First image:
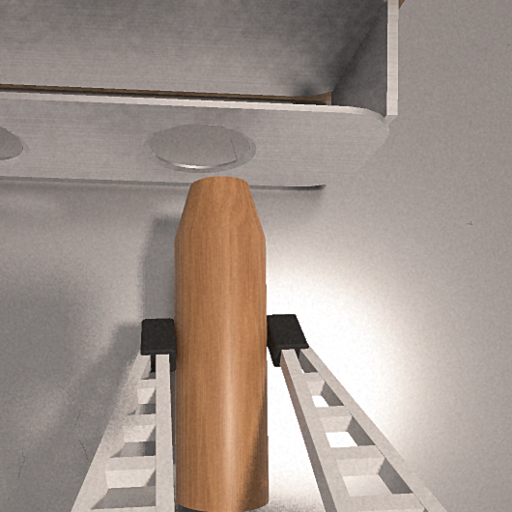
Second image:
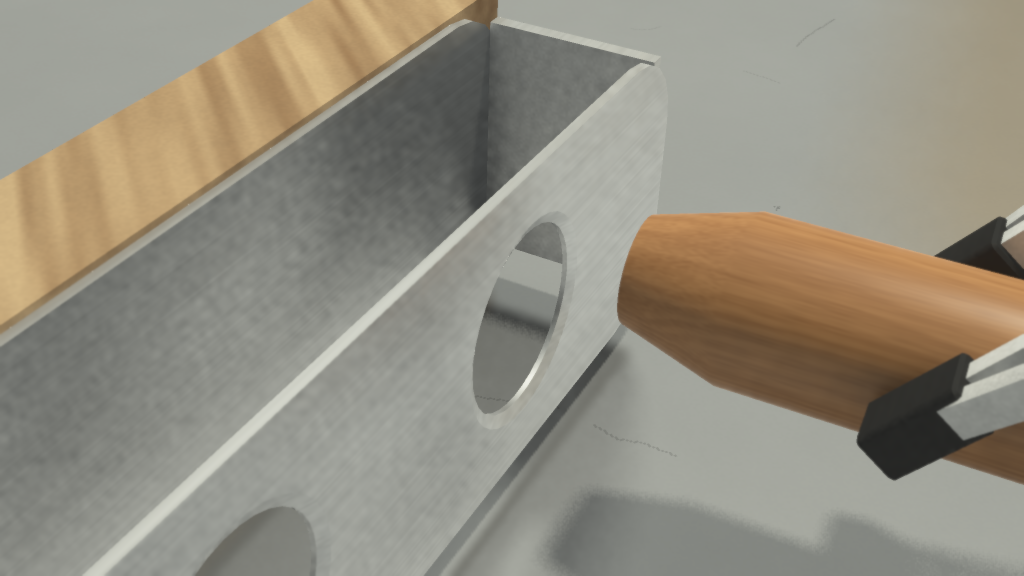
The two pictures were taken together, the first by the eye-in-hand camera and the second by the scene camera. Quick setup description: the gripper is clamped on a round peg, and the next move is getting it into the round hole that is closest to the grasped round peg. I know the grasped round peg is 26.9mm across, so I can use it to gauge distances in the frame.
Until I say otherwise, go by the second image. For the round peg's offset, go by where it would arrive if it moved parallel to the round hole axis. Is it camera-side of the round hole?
Yes.

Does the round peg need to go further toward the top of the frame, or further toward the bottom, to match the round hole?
Further toward the bottom

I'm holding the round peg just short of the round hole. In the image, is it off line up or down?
up

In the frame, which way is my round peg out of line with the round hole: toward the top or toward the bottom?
top
